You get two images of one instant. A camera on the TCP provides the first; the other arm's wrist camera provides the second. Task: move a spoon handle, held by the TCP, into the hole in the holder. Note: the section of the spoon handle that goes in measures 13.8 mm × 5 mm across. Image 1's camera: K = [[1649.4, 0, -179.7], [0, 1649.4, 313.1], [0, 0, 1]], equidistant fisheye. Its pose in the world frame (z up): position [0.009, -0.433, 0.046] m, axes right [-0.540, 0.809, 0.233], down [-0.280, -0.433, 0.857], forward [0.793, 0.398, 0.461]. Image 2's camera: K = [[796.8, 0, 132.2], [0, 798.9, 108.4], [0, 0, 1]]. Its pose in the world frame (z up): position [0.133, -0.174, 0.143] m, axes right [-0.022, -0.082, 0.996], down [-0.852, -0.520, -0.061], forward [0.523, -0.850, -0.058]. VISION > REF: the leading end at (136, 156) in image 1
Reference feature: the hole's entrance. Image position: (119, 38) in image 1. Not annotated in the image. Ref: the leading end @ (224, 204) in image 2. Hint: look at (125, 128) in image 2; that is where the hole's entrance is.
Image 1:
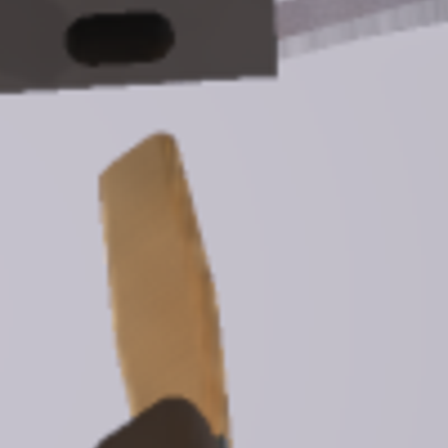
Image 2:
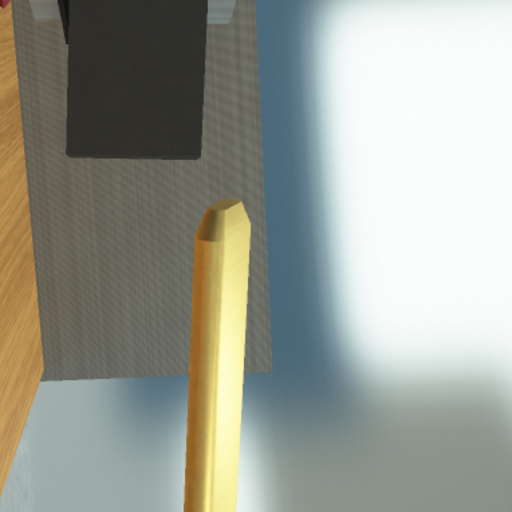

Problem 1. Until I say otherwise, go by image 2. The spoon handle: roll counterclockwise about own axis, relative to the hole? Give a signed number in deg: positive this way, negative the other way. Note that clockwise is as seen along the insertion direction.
34.3
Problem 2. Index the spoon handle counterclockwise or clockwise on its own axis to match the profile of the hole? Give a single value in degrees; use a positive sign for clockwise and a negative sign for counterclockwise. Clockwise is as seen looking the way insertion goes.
34.3
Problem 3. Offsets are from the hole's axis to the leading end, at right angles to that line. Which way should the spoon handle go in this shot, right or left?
It should go left.
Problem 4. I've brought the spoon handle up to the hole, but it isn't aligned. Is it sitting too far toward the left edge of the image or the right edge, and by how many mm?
The right edge, 15.5 mm
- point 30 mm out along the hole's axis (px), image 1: (133, 92)
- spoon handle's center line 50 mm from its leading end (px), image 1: (159, 286)
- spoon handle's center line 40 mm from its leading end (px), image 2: (213, 447)
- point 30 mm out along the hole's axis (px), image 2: (119, 318)
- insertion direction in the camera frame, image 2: [0.03, -0.99, -0.13]
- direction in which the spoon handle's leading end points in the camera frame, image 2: [0.03, -0.99, -0.14]
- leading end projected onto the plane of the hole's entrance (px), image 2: (228, 131)
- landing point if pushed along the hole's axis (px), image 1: (131, 133)
